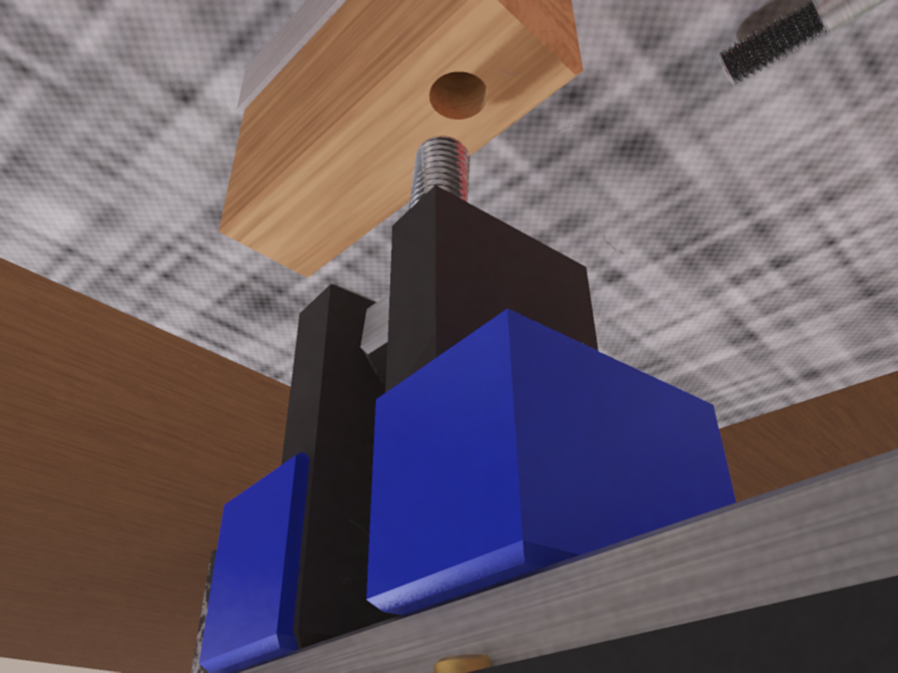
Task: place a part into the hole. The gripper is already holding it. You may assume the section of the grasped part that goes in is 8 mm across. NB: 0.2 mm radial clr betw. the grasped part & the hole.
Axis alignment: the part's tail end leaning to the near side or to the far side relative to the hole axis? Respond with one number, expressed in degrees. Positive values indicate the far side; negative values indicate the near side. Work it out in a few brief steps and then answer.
If it were straight, the part would be seen about 43° from end-on
It's seen about 37° from end-on
Its tail end leans 43 - 37 = 6° to the near side, so its tip points to the far side
=> -6
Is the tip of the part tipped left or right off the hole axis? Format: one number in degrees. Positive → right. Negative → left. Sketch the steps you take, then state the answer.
Tip at (443, 157)
10 mm back along its center line: (438, 202)
If it were straight, that would be at (443, 208)
The difference has a component of 4.4 px left
At about 7.32 px/mm, that's 4.4 / 7.32 = 0.6 mm
Its tail end leans asin(0.6 / 10) = 3° that way, so its tip points right
=> 3
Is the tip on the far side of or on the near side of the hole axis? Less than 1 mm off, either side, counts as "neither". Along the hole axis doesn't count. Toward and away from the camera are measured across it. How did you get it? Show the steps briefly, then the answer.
Tip at (443, 157), hole at (458, 96)
Gap along the axis ≈ 6.8 mm
Pushed straight in, it lands at (442, 125)
Its miss has a component of 28.6 px to the far side
Scale that way ≈ 5.47 px/mm
Offset = 28.6 / 5.47 = 5.2 mm
=> Far side
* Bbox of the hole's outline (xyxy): [429, 71, 487, 119]
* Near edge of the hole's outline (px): (458, 71)
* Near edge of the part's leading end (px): (442, 134)
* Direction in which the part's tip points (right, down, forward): [0.05, -0.77, 0.64]
